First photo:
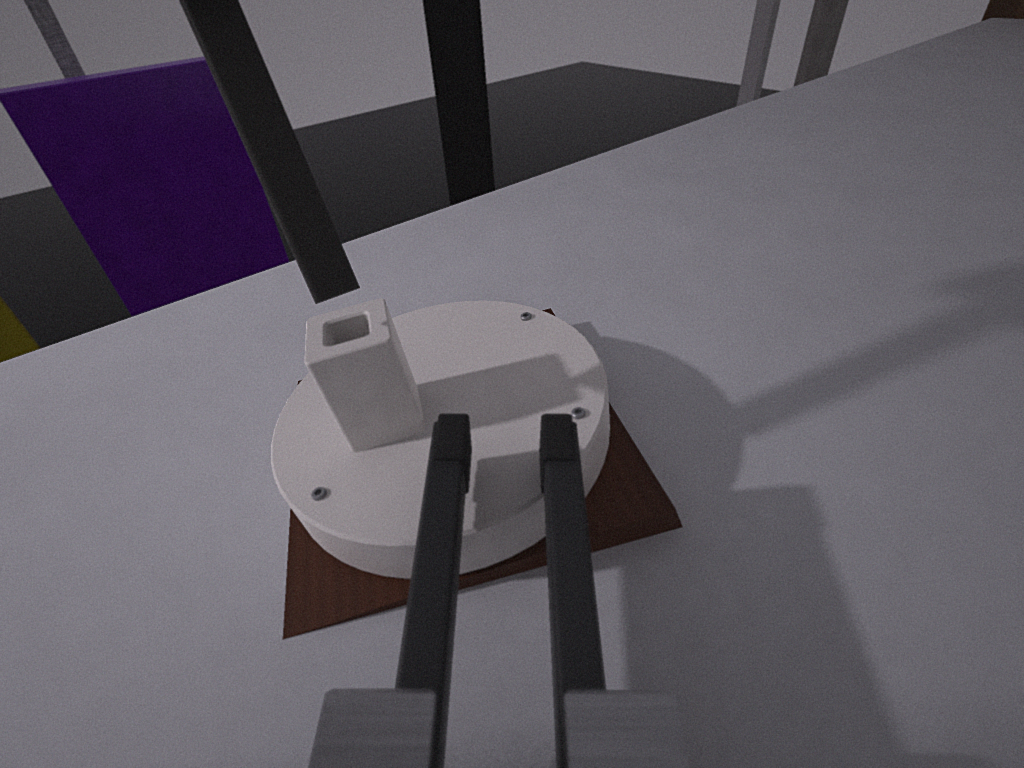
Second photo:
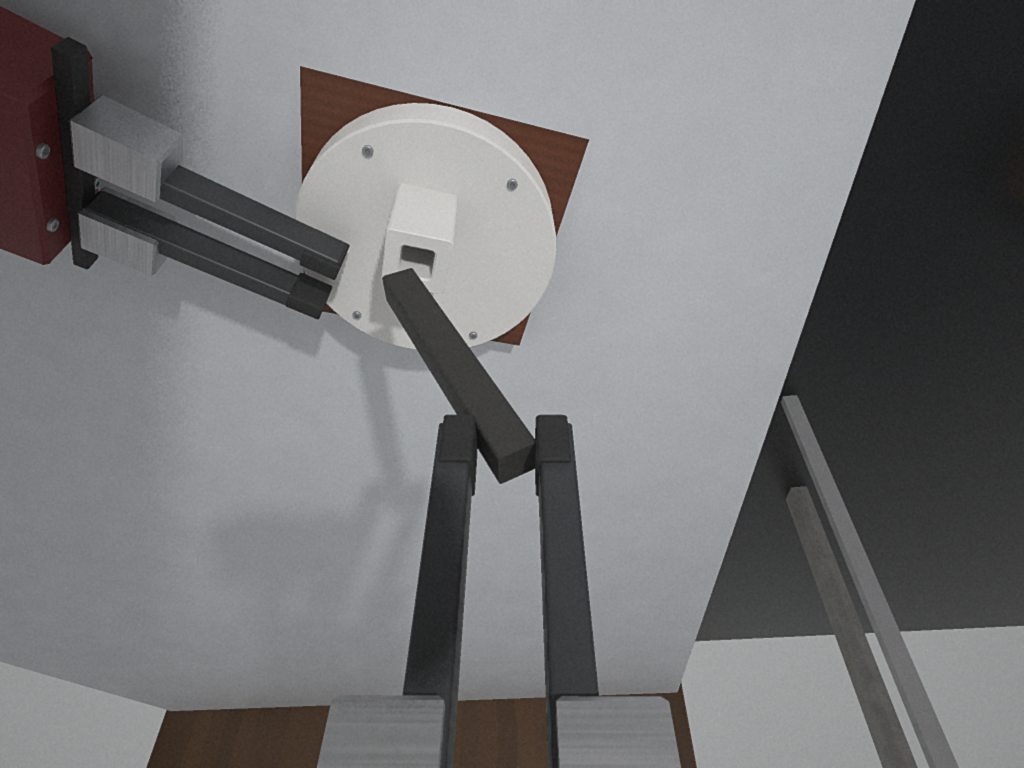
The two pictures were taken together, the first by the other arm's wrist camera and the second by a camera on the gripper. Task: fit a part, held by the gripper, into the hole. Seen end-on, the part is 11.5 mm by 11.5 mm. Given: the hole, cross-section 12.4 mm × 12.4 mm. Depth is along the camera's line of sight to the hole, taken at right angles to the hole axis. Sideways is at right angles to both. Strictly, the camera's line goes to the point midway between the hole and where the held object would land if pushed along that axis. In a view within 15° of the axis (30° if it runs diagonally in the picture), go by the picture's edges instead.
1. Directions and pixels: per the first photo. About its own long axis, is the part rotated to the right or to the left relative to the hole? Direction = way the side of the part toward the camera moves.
right
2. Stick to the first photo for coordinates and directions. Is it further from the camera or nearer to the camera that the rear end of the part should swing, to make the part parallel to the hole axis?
nearer
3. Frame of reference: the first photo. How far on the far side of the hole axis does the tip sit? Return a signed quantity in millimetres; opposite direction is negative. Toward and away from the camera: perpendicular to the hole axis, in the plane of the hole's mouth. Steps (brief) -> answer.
The first photo: tip at x=337, y=296, hole at x=346, y=328
The second photo: tip at x=399, y=285, hole at x=416, y=263
Let g be the gap along the axis, d the offset away from the first photo's camera, and s the offset to the right in the first photo
s ≈ 1.2 mm
In the first photo it looks 8.5 mm out along the axis: 0.86 g + 0.51 d = 8.5
In the second photo it looks -4.2 mm across the axis (right is positive): 0.98 d + 0.2 s = -4.2
Solving: g = 12.6 mm, d = -4.5 mm
Final answer: -4.5
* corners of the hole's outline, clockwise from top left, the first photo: x=324, y=322, x=366, y=311, x=369, y=333, x=325, y=346
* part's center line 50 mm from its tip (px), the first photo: x=250, y=96
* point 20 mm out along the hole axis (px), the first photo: x=319, y=265
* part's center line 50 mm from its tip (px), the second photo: x=459, y=374
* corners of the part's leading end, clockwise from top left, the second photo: x=381, y=276, x=413, y=267, x=417, y=293, x=386, y=303
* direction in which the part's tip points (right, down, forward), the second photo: [-0.48, -0.64, 0.61]
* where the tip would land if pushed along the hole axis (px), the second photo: x=404, y=265
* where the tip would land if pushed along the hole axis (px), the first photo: x=354, y=334
